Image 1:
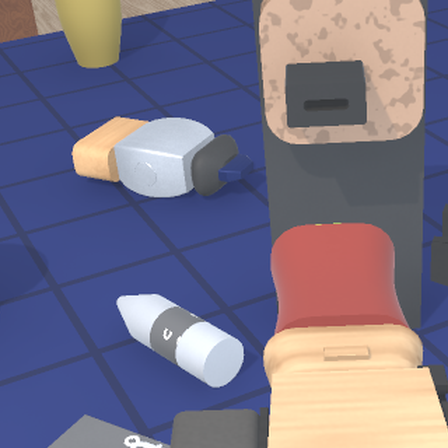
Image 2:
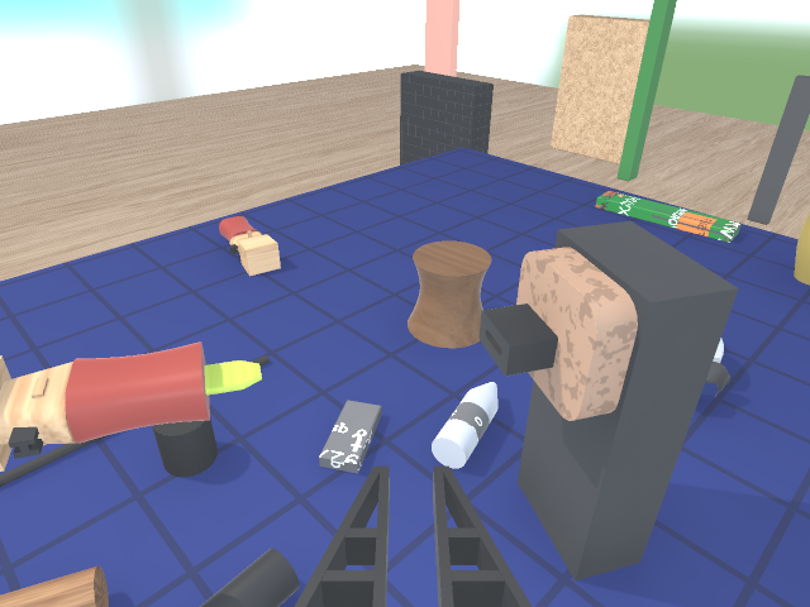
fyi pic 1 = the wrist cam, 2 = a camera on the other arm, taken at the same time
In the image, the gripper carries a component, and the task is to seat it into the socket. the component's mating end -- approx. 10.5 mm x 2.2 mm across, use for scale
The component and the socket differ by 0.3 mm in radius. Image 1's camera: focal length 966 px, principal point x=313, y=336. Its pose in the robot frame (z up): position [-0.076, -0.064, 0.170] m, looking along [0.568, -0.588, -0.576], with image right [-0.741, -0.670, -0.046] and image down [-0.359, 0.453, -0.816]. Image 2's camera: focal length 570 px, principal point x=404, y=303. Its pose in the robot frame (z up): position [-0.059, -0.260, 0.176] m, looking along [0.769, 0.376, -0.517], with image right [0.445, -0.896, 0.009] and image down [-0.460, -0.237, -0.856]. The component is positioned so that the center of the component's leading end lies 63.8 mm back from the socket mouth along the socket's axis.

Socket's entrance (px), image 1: x=326, y=105
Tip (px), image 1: x=328, y=226
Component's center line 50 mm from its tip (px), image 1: x=347, y=393
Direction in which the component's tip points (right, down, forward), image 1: [-0.04, -0.55, 0.83]
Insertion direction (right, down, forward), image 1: [-0.01, -0.58, 0.82]
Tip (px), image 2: x=260, y=371
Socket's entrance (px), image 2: x=493, y=342
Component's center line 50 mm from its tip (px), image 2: x=36, y=406
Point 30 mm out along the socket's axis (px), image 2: x=390, y=359
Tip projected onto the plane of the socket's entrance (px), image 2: x=493, y=333
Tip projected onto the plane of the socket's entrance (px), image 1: x=322, y=95
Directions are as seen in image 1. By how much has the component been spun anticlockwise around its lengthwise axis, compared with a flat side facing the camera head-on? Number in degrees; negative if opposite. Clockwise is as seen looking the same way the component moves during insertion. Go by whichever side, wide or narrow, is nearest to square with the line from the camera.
-5
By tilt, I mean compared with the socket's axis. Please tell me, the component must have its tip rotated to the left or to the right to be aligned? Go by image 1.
To the right.
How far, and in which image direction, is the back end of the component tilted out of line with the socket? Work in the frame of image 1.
2° to the right
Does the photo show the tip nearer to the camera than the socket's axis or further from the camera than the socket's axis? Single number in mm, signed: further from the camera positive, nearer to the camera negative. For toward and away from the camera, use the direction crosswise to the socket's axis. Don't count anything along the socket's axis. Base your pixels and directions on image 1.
-2.5
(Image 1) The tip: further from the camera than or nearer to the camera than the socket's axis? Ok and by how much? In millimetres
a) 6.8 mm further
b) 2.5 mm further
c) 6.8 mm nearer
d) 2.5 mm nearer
d
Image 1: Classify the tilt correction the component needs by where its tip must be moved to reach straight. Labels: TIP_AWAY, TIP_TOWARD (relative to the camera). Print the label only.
TIP_TOWARD
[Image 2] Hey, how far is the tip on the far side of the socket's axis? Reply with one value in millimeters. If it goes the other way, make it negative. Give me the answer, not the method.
-0.9
